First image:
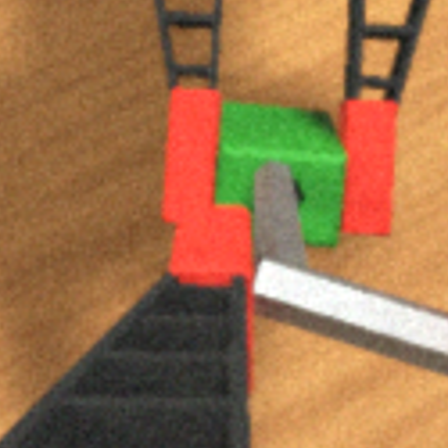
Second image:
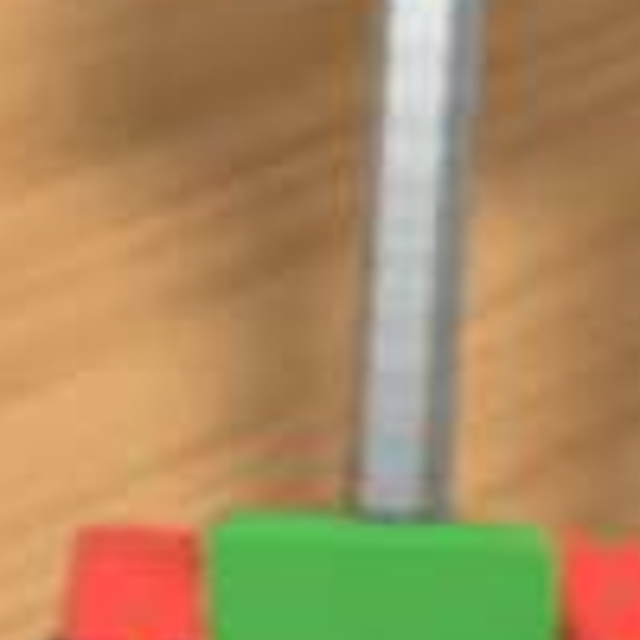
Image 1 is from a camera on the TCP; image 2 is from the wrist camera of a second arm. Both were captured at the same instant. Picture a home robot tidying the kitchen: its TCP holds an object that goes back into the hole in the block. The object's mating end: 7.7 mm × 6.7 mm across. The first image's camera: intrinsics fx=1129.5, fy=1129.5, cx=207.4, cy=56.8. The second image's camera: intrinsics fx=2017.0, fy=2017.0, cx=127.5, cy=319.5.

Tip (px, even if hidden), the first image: [273, 178]
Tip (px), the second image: [395, 515]
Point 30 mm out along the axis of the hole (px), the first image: [291, 246]
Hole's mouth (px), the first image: [284, 196]
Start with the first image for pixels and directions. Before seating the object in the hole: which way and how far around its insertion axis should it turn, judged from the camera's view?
counterclockwise 12.5°
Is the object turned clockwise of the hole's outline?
Yes.
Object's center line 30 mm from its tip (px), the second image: [421, 91]
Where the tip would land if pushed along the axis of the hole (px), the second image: [395, 520]
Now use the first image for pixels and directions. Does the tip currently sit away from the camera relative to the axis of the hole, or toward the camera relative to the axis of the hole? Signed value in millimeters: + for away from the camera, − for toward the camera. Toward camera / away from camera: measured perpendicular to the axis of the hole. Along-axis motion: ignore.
-3.6
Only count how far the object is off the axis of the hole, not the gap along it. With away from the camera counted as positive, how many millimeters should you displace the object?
3.6 mm
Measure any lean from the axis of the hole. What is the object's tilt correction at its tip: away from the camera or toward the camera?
The tip needs 3.3° toward the camera.
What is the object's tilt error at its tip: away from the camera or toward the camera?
The tip is off by 3.3° away from the camera.
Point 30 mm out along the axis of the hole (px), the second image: [375, 104]
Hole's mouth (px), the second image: [360, 516]
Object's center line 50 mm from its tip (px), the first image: [279, 248]
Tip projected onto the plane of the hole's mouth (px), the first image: [273, 178]
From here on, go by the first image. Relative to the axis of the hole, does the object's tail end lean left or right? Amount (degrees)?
Left, 0.5°
